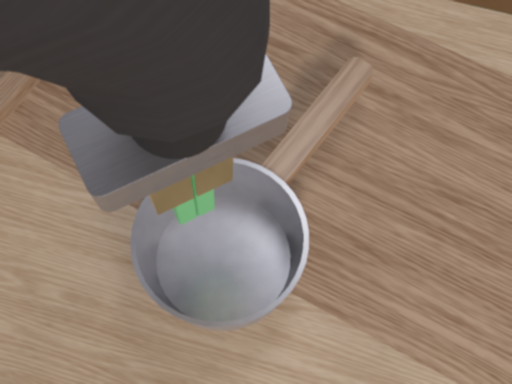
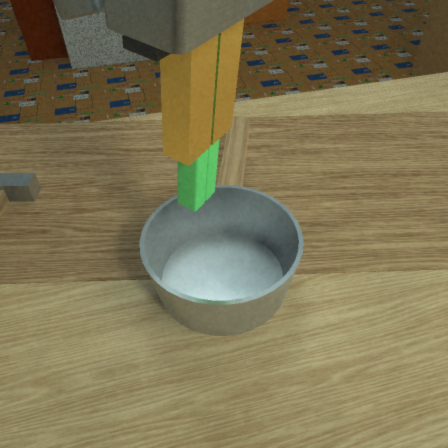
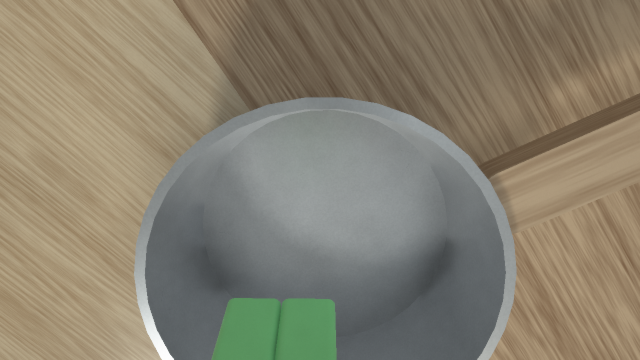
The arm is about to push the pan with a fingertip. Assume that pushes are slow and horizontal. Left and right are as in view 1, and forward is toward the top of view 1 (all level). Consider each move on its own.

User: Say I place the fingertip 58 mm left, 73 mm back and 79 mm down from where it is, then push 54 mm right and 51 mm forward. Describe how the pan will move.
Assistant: It slides along with almost no turn.

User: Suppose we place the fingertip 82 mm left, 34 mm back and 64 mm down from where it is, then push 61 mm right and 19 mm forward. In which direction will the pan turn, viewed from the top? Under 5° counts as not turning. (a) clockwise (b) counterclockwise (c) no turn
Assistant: c

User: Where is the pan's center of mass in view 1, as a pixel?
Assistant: (230, 241)

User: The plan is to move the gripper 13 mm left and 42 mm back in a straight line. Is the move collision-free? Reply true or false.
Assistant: true

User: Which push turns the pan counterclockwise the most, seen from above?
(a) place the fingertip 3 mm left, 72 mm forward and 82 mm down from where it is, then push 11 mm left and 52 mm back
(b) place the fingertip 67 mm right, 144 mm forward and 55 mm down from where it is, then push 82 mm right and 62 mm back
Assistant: (a)

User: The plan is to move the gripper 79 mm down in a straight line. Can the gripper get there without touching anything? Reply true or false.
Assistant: true

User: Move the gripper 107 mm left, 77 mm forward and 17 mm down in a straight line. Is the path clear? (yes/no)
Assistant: yes
